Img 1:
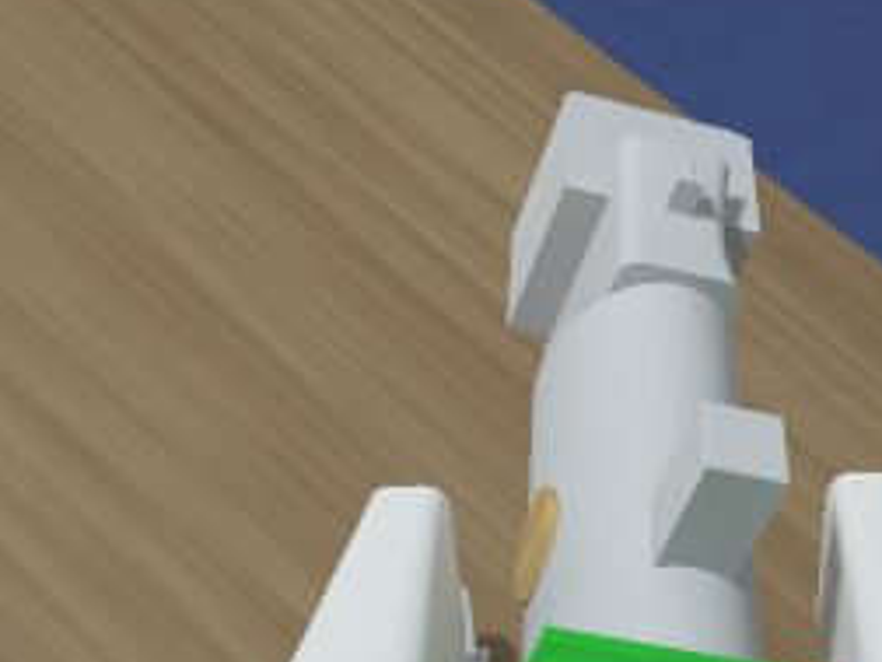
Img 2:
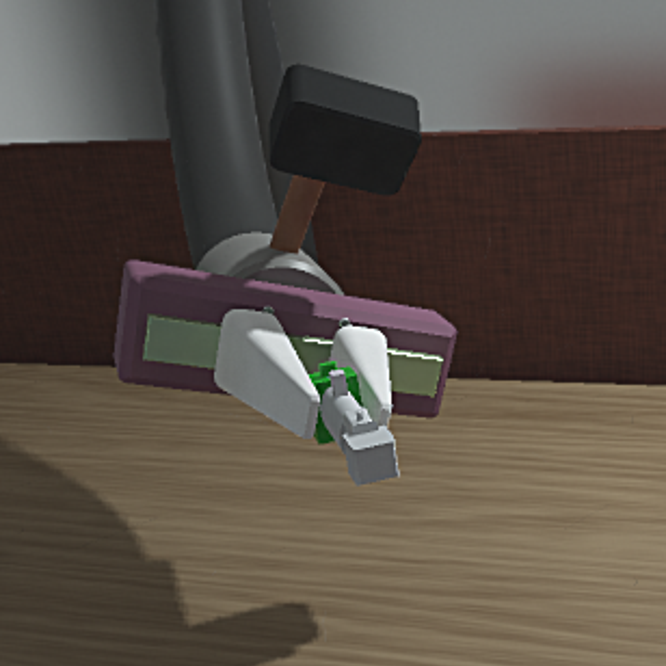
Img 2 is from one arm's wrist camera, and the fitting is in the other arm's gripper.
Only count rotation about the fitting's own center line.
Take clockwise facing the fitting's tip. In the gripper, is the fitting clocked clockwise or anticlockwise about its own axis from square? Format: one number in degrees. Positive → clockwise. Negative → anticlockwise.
-19

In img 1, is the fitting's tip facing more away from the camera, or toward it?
away

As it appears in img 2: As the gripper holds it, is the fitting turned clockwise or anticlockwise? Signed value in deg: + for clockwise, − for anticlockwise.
-19
